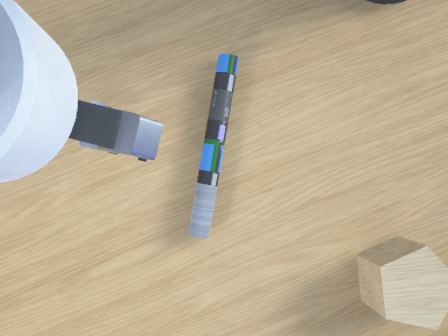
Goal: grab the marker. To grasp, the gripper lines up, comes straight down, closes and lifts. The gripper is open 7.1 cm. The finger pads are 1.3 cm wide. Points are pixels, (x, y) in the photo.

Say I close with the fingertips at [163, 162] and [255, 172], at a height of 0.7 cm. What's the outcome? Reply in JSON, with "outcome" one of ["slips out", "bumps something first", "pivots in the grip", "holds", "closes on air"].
{"outcome": "holds"}
